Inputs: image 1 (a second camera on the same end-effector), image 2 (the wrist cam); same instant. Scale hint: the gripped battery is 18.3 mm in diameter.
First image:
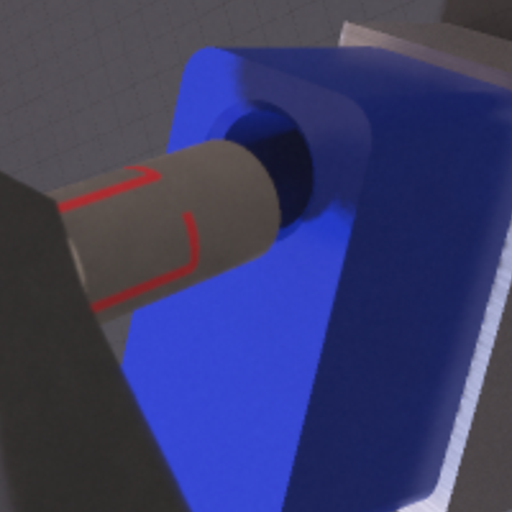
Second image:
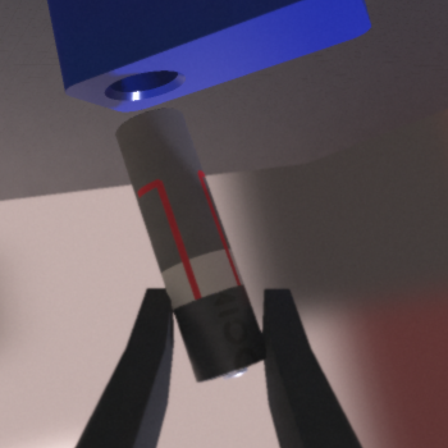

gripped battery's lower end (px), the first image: [229, 199]
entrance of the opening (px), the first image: [255, 171]
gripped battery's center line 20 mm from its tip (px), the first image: [134, 235]
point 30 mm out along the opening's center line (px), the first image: [114, 184]
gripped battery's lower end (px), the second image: [149, 124]
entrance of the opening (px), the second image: [145, 86]
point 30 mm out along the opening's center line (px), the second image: [168, 193]
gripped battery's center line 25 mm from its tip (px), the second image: [179, 213]
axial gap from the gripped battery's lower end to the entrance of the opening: 12 mm
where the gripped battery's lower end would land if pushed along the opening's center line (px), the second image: [139, 80]
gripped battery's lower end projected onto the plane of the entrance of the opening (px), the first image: [283, 194]
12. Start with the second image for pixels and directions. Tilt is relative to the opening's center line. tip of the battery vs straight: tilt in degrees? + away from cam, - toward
+7°
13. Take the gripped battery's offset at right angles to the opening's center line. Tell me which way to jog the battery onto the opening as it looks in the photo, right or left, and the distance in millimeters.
Right, 1 millimeter
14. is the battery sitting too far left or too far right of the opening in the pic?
too far left
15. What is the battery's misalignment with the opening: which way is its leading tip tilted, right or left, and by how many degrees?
Left, 7 degrees
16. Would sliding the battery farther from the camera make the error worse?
No
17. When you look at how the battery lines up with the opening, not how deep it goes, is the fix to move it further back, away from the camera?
Yes
